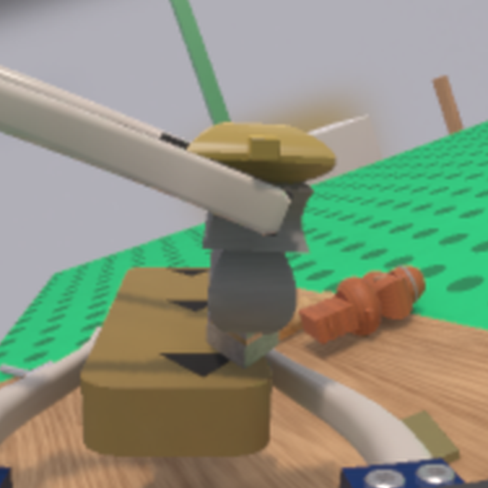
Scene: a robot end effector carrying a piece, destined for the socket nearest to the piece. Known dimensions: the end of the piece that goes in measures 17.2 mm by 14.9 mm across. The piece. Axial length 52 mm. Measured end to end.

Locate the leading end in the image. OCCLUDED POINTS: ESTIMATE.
[242, 352]
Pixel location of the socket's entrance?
[201, 360]
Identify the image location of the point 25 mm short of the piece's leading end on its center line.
[250, 247]
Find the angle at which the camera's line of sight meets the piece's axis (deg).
68
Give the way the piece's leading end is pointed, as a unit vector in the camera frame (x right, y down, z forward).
[-0.03, 0.99, 0.12]
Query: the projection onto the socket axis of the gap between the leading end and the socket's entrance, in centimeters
0.09
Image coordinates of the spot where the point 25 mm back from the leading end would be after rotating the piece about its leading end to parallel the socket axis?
[244, 245]
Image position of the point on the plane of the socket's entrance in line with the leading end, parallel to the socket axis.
[242, 356]
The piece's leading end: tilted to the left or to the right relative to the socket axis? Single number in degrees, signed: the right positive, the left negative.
-3
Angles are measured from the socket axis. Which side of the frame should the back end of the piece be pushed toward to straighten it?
Left
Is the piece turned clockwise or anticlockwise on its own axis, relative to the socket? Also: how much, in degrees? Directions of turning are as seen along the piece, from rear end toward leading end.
4° clockwise
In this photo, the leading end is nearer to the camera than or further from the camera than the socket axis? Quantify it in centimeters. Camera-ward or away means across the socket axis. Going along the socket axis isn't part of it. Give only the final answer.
0.34 cm further
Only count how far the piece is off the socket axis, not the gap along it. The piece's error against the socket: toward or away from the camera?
Away
